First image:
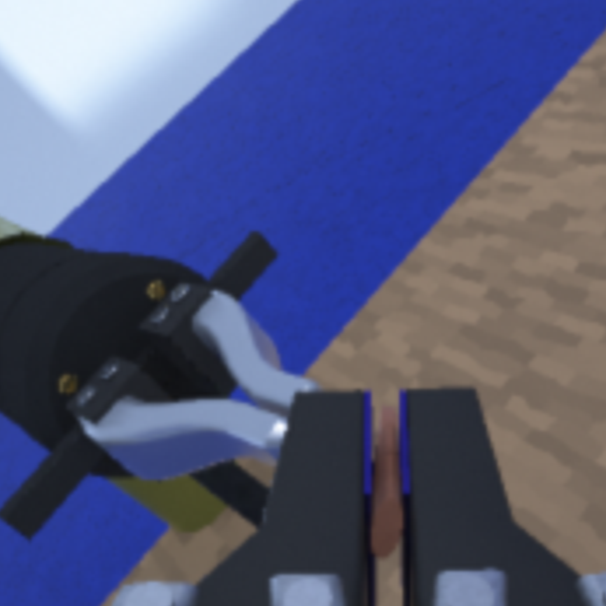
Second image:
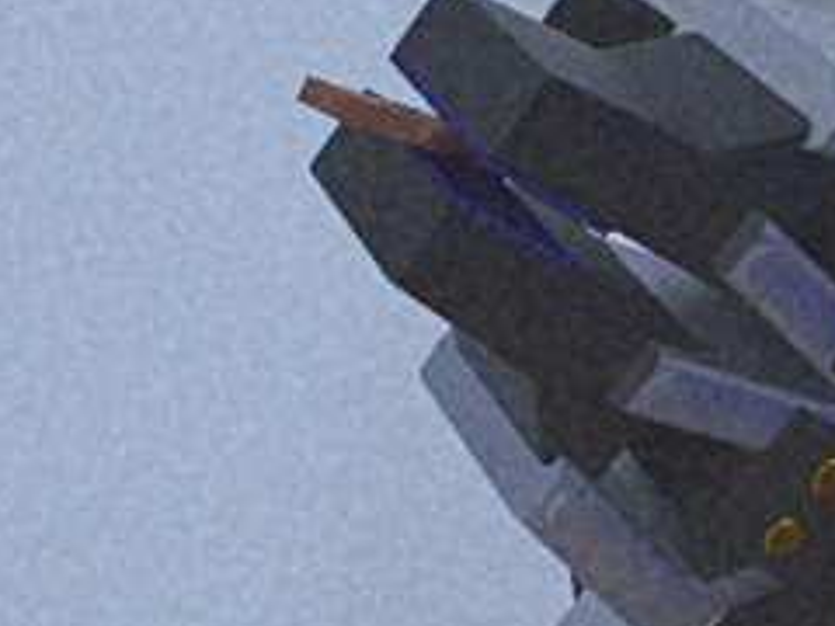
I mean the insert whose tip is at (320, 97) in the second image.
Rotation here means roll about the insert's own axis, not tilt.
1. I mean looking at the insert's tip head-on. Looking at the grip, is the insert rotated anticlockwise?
yes
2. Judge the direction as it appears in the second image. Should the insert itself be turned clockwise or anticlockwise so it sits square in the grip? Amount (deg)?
13° clockwise
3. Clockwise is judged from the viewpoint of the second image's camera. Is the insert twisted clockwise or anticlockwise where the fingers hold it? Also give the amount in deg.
13° anticlockwise
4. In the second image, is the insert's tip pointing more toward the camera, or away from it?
toward
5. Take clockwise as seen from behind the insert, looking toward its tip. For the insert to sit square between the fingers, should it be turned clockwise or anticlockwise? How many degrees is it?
13° anticlockwise
